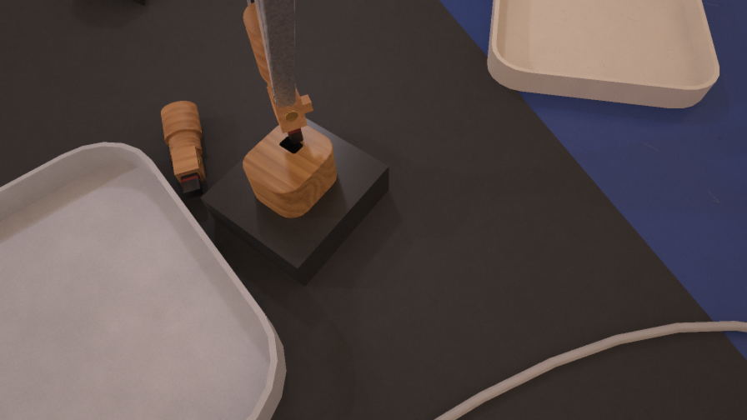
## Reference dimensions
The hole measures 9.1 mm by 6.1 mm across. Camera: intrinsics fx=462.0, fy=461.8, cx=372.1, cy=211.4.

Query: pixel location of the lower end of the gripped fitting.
[295, 135]

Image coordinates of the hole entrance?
[291, 144]

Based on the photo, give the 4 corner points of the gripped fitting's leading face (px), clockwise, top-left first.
[286, 131], [298, 127], [303, 140], [292, 144]

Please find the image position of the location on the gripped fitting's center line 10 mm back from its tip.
[290, 119]

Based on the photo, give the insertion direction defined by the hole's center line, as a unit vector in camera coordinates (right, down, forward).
[0.03, 0.51, 0.86]

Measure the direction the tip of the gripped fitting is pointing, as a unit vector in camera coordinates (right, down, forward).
[0.03, 0.52, 0.86]

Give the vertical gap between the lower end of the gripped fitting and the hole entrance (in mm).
1.5

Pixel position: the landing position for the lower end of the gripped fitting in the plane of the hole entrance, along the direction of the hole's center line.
[295, 138]

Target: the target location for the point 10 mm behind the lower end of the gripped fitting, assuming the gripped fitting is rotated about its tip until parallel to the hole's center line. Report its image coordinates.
[290, 119]

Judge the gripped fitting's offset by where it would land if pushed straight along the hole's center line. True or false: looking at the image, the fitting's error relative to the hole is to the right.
True

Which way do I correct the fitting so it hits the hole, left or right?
left

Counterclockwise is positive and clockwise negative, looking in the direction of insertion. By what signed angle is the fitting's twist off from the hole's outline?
-30.8°

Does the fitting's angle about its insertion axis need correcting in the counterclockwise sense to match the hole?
Yes.

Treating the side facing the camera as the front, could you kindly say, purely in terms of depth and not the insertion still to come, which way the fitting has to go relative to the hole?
Toward the front

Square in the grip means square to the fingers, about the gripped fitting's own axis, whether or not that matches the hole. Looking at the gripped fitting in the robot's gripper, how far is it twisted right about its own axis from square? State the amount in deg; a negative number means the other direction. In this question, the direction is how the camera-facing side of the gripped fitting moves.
2.9
